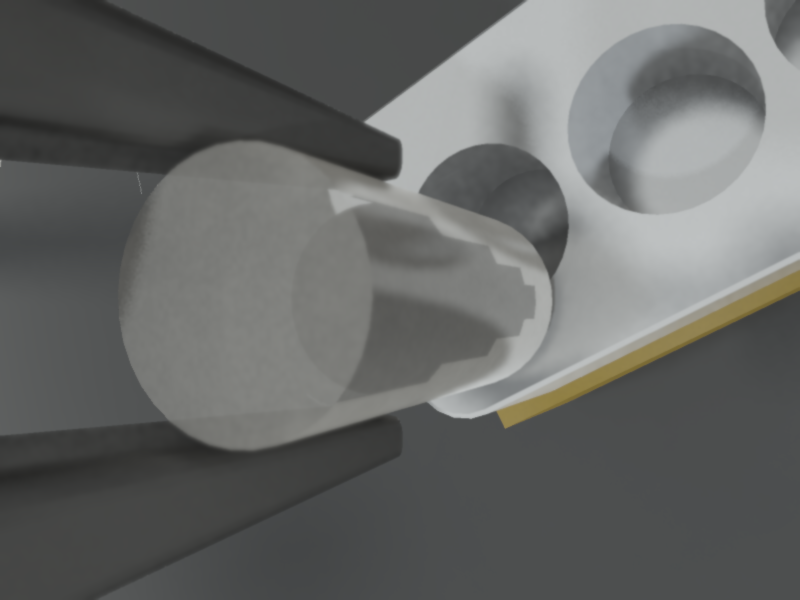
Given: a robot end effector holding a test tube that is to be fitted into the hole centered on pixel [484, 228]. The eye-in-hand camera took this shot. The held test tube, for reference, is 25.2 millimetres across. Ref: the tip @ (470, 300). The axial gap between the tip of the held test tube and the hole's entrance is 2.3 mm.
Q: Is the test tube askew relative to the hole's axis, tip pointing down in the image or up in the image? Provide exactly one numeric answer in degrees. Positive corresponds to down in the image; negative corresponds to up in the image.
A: 0.8

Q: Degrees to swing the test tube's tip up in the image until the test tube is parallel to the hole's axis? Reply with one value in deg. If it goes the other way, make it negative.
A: 0.8

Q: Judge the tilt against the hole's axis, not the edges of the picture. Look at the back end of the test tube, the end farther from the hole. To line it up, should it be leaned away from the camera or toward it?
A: Away

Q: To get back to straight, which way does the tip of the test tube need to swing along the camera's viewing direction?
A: Toward the camera

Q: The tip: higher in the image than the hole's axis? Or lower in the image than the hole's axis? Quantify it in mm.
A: 11 mm lower
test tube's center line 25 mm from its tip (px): (401, 299)
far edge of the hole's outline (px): (409, 221)
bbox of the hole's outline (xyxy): [409, 143, 568, 313]
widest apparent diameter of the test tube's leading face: 151 px
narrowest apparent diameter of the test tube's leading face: 142 px
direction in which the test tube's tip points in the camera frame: [0.42, 0.01, 0.91]
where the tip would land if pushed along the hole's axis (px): (476, 300)
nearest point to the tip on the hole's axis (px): (479, 227)
